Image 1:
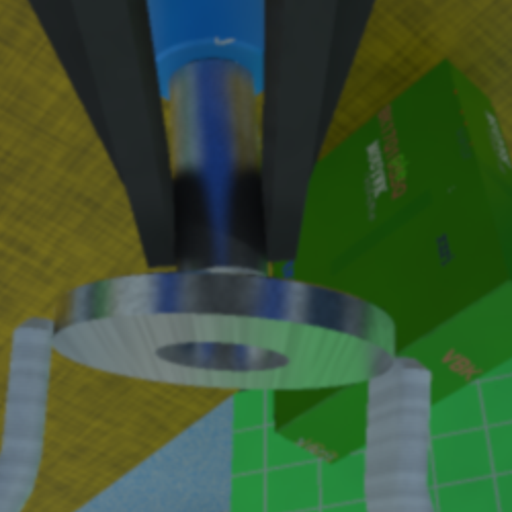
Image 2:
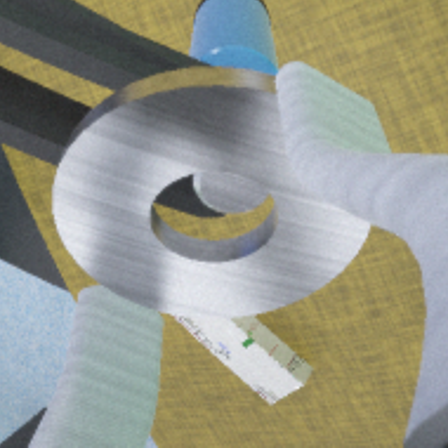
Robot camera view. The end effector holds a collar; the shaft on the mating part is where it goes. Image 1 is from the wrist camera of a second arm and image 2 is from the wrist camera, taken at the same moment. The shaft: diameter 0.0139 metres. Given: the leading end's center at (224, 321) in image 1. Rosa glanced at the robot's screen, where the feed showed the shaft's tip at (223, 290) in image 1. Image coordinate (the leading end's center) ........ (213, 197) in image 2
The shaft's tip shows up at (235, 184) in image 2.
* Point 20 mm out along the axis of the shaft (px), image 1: (229, 422)
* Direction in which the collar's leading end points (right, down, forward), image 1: [0.07, -0.99, 0.16]
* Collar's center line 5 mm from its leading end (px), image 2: (213, 218)
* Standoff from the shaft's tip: 6 mm
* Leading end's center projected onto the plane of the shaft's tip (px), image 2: (214, 177)
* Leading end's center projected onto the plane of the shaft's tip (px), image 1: (222, 282)

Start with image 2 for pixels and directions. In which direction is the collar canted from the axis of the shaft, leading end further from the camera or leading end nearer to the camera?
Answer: Nearer

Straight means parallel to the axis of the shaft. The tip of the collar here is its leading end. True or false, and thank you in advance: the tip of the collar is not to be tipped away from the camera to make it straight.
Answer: False

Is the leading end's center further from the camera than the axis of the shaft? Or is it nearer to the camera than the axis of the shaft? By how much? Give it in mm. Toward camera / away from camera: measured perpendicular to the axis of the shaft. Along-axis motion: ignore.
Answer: Nearer, 1 mm

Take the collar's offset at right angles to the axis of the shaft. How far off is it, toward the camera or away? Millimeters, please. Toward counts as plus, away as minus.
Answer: +1 mm
